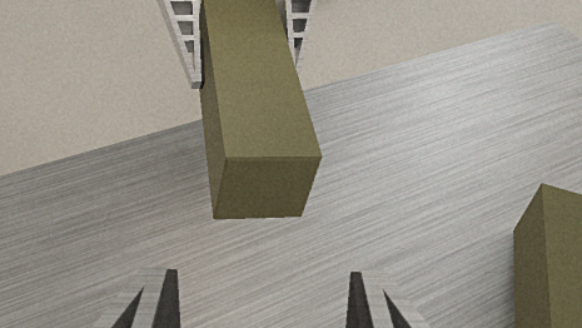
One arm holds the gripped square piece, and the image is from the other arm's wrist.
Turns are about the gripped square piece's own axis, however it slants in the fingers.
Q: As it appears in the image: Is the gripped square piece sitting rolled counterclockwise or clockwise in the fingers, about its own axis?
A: clockwise
